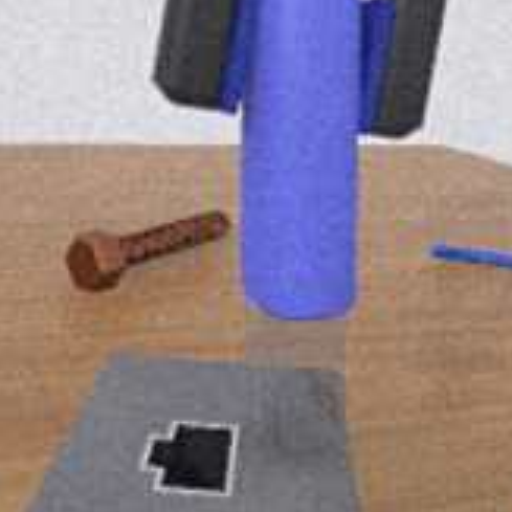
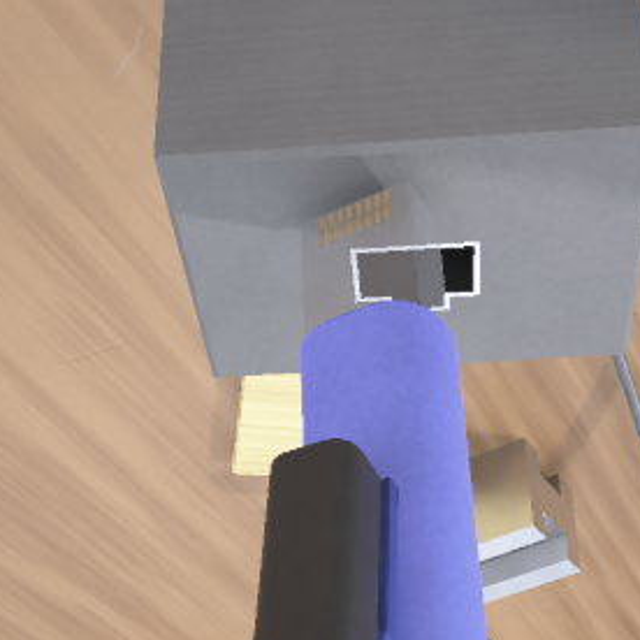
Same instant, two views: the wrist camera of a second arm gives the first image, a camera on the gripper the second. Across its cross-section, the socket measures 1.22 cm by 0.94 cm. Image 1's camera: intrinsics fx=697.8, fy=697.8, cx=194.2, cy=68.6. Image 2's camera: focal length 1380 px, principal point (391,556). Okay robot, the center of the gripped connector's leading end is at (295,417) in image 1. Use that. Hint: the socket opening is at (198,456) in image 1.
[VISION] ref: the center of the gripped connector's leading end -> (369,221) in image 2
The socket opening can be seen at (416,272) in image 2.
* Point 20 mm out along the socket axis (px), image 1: (199,286)
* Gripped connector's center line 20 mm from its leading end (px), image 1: (297,254)
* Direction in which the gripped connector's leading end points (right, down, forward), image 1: [0.00, 1.00, 0.08]
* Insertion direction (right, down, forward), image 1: [0.00, 1.00, 0.05]
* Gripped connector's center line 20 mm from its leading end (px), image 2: (380,389)
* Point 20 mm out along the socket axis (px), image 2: (425,430)
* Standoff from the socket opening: 2.9 mm
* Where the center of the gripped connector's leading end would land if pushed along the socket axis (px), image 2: (368,199)
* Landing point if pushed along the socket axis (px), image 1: (295,441)

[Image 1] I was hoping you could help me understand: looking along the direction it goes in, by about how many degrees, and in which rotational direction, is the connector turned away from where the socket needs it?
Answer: 24° counterclockwise

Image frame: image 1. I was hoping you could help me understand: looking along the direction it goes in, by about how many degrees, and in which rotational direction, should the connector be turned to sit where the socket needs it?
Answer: 24° clockwise

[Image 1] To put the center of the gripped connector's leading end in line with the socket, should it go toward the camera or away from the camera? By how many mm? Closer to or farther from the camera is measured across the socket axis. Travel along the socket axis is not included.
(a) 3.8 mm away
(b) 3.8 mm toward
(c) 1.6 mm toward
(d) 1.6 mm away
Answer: b

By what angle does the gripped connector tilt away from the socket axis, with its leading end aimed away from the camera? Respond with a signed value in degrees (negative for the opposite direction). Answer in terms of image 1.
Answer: +1
